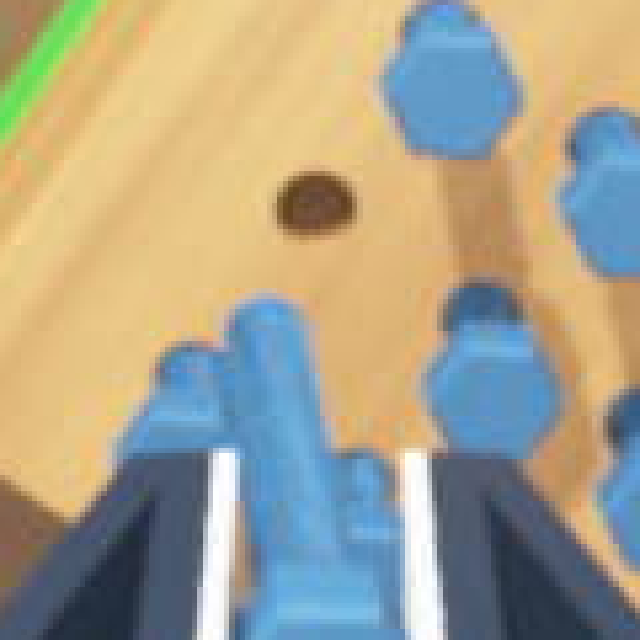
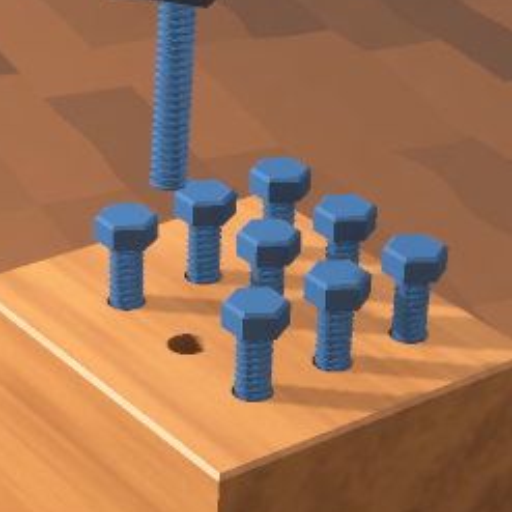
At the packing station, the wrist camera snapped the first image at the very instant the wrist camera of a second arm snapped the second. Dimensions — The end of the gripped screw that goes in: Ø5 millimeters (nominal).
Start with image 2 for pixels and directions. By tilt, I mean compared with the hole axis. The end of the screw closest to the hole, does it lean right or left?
It leans left.

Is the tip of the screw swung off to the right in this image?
No.

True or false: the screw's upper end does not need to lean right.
true

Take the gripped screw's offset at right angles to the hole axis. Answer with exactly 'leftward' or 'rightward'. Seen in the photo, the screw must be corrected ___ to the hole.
rightward

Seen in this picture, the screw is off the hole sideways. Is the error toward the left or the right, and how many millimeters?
Toward the left, 3 mm

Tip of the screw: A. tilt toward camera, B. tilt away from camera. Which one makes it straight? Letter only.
B

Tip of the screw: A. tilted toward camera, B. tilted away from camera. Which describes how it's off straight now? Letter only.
A

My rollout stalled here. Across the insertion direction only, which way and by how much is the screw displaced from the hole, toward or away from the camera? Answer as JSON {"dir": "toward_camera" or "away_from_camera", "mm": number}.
{"dir": "toward_camera", "mm": 2}

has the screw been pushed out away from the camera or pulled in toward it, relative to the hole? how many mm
pulled in toward the camera, 2 mm

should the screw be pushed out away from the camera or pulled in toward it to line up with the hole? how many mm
pushed out away from the camera, 2 mm
